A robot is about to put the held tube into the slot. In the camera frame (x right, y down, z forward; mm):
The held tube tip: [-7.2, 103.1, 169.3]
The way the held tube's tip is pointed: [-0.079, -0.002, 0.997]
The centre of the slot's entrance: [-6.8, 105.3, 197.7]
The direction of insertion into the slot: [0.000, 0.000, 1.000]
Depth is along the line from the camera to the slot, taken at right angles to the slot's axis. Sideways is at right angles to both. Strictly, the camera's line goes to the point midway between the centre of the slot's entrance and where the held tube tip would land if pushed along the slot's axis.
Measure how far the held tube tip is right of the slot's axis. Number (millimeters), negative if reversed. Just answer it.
-1

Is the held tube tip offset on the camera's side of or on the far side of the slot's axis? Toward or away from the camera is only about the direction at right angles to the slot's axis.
camera's side

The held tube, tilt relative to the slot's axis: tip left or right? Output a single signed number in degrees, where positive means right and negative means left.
-5
